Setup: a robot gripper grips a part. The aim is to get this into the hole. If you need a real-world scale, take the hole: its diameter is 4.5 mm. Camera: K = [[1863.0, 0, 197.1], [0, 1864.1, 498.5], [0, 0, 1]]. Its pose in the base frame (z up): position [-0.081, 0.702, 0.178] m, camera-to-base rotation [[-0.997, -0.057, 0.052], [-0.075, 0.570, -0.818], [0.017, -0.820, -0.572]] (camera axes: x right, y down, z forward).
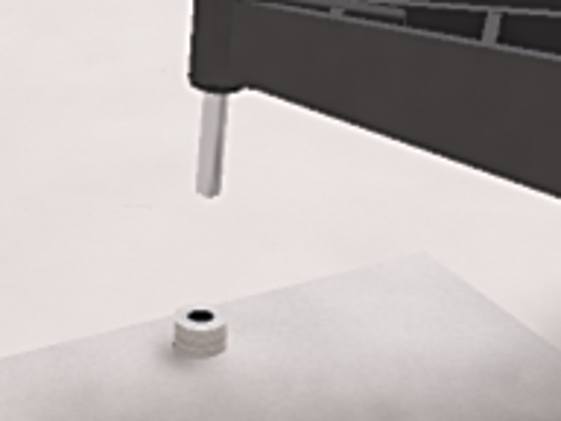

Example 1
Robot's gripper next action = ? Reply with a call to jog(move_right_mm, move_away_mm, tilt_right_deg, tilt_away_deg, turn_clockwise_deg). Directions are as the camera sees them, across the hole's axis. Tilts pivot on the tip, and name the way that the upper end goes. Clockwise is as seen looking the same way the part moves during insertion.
jog(-0.7, 3.2, -3, 0, 0)
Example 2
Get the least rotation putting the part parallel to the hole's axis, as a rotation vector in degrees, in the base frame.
[0, 3, 0]
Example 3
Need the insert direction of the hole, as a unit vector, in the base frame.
[0.00, 0.00, -1.00]
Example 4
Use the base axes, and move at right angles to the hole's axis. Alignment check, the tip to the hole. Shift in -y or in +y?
-y
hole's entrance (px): [201, 316]
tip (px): [207, 194]
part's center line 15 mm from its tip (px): [215, 102]
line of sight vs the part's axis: 64°
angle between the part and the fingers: 90°
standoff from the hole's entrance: 23.0 mm
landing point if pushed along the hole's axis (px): [205, 326]
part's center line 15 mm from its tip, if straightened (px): [209, 101]
